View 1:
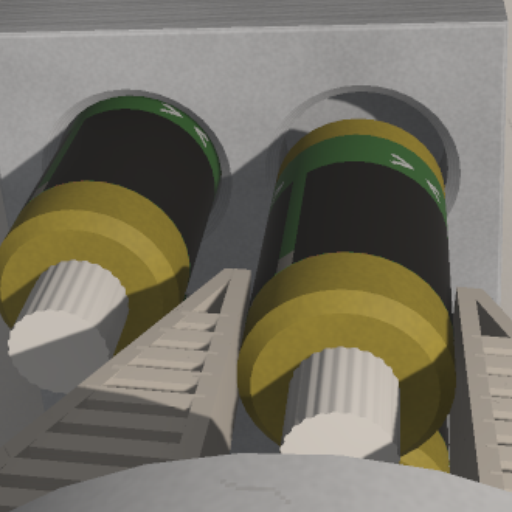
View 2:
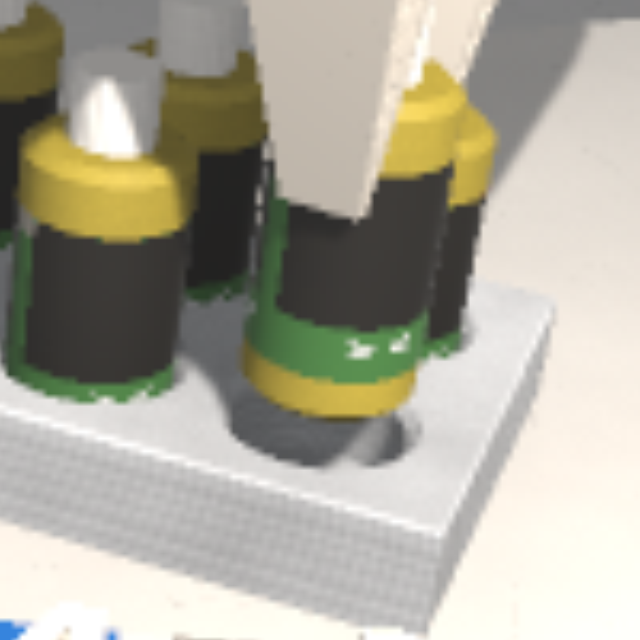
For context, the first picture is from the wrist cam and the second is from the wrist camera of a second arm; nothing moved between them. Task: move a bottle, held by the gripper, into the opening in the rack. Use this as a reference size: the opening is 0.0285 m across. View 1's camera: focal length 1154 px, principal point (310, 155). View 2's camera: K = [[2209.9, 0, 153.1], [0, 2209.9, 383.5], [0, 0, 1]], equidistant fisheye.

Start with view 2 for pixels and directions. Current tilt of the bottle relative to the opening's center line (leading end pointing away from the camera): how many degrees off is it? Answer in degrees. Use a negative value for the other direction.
0

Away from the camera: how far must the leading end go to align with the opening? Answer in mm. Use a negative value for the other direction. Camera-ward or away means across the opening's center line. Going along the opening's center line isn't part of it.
-0.1

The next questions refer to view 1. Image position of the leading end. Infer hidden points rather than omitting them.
(360, 189)

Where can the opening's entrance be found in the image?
(362, 174)

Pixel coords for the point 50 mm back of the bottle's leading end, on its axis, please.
(345, 383)

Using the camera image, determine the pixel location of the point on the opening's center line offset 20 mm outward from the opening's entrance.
(357, 236)

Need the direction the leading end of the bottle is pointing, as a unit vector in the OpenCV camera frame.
[0.07, -0.45, 0.89]

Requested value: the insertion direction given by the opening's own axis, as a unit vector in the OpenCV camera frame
[0.07, -0.45, 0.89]

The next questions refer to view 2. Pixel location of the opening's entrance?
(318, 414)

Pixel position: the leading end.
(325, 383)

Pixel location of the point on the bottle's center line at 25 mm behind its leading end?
(348, 237)

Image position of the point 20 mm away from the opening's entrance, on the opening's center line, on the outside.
(336, 300)

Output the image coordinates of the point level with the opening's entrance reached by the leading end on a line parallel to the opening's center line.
(320, 414)

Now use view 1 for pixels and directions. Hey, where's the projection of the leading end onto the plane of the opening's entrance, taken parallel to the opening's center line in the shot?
(361, 173)
